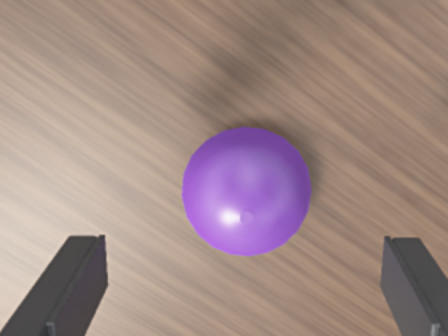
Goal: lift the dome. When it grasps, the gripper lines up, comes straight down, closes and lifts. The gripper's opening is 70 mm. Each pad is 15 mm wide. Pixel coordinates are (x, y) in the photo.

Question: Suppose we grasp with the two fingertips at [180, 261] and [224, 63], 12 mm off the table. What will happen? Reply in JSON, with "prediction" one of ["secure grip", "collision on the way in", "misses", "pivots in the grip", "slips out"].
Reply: {"prediction": "slips out"}
